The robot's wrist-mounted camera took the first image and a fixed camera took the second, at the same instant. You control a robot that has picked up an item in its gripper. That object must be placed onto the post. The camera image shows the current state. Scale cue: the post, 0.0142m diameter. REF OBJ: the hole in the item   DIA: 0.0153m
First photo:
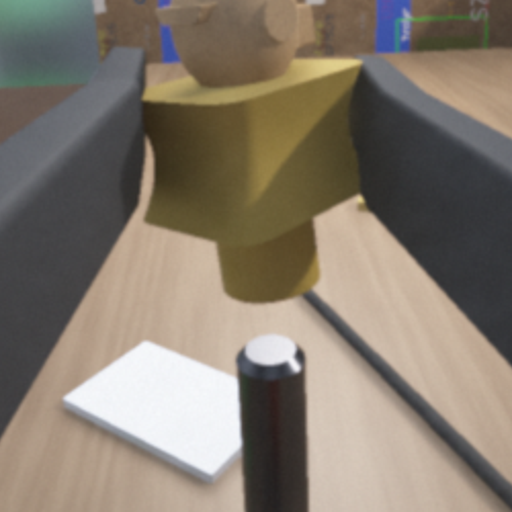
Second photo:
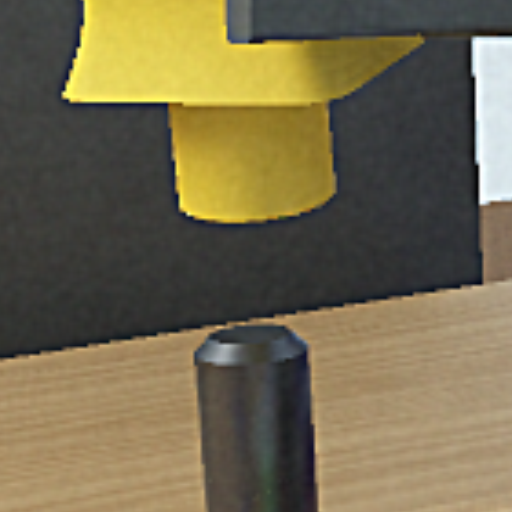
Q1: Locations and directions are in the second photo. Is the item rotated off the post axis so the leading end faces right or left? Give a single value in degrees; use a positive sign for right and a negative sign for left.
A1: 2
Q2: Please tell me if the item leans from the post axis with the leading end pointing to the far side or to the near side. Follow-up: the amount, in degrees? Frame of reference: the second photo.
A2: Far side, 6°
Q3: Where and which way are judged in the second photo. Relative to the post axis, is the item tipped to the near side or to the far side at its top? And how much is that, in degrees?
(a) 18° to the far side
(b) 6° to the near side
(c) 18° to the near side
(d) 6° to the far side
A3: b
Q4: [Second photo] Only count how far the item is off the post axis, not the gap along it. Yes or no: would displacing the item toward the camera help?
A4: Yes
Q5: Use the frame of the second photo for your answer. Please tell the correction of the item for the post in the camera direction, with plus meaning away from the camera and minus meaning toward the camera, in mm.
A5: -2 mm
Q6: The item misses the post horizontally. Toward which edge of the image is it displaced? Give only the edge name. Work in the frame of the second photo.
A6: right
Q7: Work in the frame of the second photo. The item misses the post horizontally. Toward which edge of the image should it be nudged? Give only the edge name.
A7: left
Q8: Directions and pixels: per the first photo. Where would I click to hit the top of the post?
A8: [270, 349]
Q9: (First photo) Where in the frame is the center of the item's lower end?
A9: [271, 281]
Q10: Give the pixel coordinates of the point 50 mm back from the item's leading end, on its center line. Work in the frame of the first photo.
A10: [234, 20]
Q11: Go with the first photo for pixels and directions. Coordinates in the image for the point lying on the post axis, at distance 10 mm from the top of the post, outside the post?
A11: [268, 305]
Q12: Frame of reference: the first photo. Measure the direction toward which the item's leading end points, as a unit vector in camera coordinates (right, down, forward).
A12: [0.13, 0.97, 0.22]
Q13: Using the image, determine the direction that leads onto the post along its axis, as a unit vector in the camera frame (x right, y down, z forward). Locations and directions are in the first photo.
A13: [0.03, 0.96, 0.28]
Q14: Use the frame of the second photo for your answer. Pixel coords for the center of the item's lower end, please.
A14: [257, 198]
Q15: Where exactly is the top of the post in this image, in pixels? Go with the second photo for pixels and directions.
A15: [250, 333]
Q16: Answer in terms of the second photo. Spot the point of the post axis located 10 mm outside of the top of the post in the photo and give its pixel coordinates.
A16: [244, 254]
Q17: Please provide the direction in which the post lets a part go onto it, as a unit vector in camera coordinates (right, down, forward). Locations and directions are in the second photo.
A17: [0.09, 0.97, 0.24]
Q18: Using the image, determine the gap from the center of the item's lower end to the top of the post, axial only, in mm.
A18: 17 mm
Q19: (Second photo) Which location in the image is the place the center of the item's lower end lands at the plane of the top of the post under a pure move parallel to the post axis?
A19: [266, 329]
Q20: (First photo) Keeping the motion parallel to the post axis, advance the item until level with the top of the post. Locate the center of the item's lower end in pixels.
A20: [274, 356]
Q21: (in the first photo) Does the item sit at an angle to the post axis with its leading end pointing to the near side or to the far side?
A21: Near side
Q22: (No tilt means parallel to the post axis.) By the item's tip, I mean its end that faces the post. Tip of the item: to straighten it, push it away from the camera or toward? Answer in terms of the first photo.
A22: Away
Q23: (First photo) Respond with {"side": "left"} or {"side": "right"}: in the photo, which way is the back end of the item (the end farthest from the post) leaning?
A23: {"side": "left"}
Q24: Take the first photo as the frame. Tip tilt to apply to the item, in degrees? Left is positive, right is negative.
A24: +6°
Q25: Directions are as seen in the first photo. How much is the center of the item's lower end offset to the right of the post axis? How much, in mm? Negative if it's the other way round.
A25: 1
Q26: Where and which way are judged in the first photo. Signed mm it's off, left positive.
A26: -1 mm
